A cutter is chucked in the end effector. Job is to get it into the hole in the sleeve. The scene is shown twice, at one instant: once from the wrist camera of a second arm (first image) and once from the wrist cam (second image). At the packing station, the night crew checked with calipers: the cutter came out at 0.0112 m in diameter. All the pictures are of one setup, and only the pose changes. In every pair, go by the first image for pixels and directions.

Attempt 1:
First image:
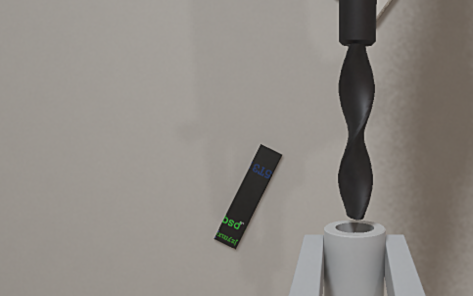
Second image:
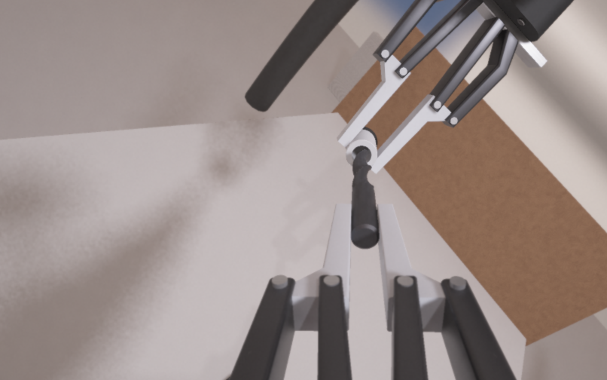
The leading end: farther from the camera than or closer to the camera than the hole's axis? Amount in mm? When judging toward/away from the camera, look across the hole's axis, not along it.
0.0 mm

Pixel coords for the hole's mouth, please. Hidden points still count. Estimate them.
[354, 227]

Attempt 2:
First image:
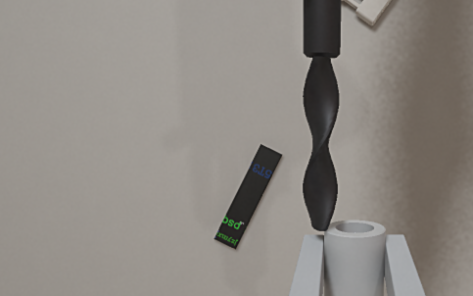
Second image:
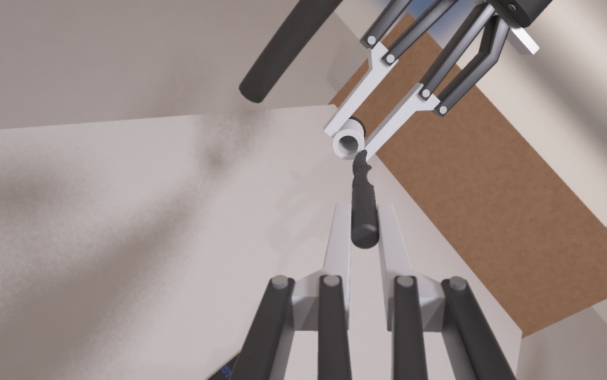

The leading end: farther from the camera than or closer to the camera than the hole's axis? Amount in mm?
0.1 mm farther

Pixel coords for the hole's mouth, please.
[354, 227]

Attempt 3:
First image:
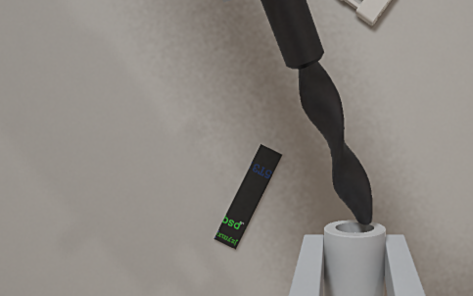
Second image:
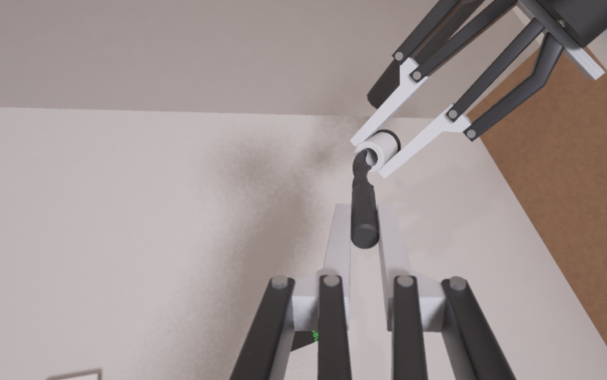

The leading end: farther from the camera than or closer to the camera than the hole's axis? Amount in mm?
1.8 mm farther

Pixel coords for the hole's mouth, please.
[354, 227]

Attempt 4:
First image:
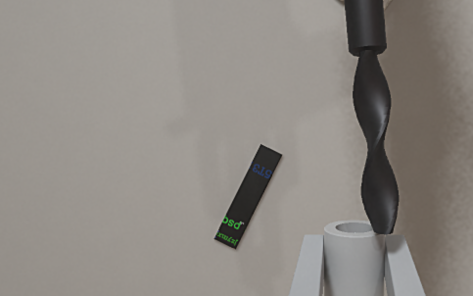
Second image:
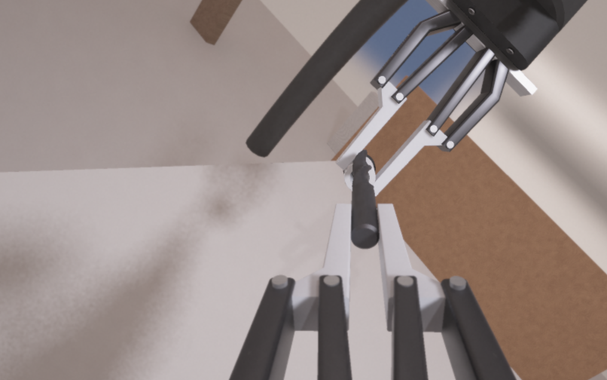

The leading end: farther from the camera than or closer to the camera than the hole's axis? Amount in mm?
10.1 mm closer

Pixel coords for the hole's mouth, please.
[354, 227]
